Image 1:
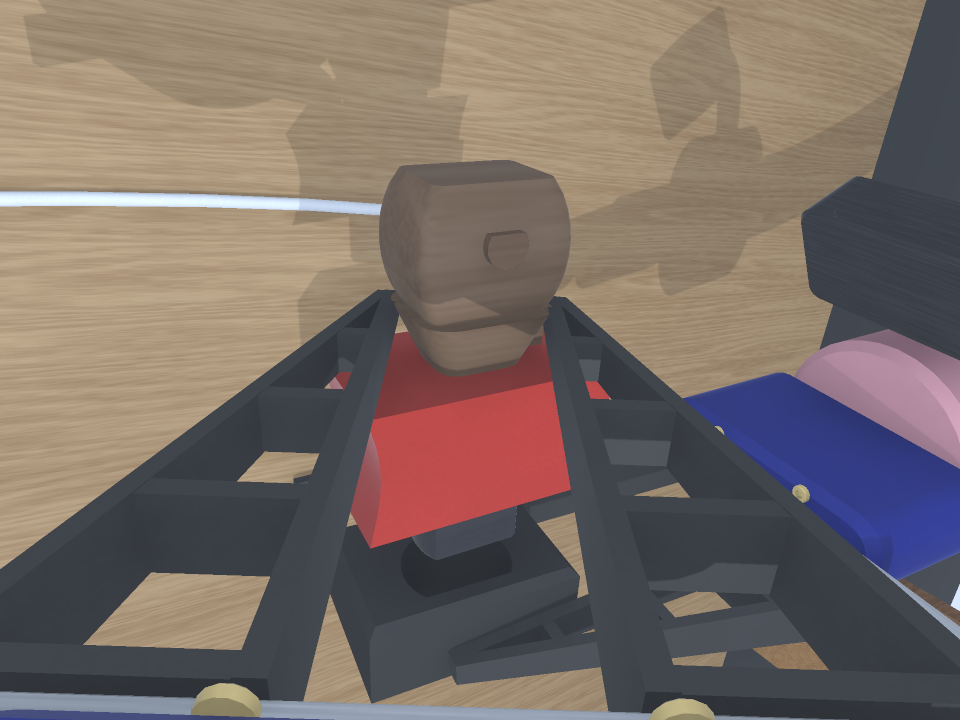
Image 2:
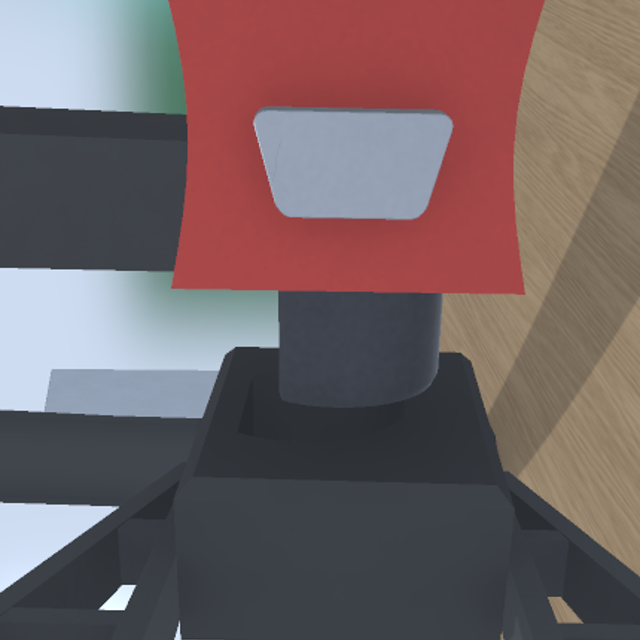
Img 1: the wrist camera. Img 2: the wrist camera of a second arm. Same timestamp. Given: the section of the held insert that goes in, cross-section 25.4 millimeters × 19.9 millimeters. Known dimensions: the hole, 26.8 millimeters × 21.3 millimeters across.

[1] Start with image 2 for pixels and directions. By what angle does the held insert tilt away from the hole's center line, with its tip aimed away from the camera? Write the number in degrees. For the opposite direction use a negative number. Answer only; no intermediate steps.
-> 0
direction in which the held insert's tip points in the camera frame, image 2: [-0.02, 0.89, 0.46]
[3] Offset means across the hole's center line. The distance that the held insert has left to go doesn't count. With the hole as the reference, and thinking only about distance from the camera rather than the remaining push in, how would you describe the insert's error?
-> Closer to the camera than the target
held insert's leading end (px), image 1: (462,530)
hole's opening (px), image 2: (304,403)
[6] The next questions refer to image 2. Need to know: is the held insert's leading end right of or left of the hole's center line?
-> right
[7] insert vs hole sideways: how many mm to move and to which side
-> 4.2 mm, left
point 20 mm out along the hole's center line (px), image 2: (306,251)
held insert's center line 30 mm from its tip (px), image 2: (343,124)
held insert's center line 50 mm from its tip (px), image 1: (469,343)
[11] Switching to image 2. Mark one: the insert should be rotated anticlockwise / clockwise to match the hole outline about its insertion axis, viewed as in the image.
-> clockwise
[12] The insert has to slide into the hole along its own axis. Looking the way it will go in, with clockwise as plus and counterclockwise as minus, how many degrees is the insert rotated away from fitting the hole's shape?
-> -2°
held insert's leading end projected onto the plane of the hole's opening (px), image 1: (461,548)
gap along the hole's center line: 5.3 mm
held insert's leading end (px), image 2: (337,374)
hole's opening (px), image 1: (456,562)
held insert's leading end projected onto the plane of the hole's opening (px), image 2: (336,413)
